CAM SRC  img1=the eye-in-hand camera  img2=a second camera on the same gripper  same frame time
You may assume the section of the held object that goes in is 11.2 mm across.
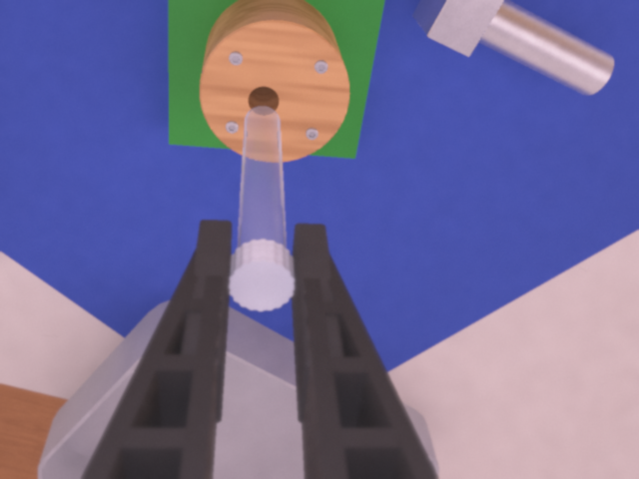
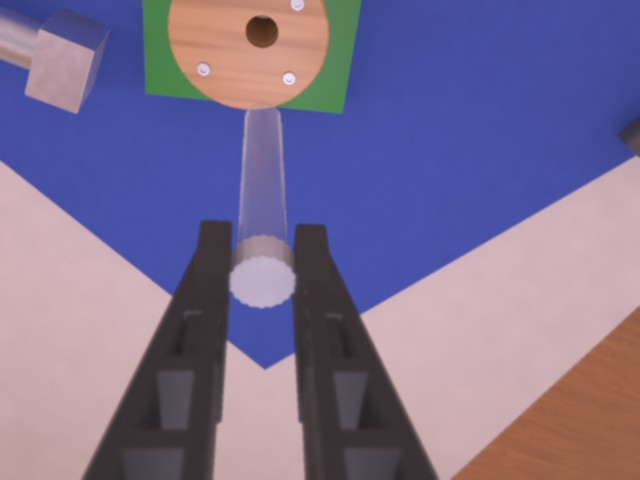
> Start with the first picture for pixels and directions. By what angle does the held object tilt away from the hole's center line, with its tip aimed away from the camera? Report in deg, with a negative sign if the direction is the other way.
-1
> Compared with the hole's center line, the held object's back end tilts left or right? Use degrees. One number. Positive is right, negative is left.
-1
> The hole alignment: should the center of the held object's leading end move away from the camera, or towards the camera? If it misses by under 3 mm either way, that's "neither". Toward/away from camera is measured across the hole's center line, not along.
away
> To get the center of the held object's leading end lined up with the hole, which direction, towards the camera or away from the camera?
away
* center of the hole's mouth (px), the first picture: (263, 101)
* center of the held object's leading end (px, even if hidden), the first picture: (262, 121)
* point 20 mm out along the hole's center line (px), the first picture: (264, 123)
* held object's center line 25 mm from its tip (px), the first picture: (262, 160)
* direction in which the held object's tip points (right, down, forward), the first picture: [-0.07, -0.59, 0.80]
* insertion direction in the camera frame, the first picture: [-0.09, -0.58, 0.81]
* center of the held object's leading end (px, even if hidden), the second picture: (263, 118)
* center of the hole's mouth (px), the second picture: (261, 31)
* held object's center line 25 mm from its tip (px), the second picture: (262, 156)
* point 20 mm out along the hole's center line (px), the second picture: (260, 51)
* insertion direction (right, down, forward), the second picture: [-0.06, -0.60, 0.80]
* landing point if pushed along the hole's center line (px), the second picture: (265, 65)
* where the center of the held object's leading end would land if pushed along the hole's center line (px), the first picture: (260, 70)
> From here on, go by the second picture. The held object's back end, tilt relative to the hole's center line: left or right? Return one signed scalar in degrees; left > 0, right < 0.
-1
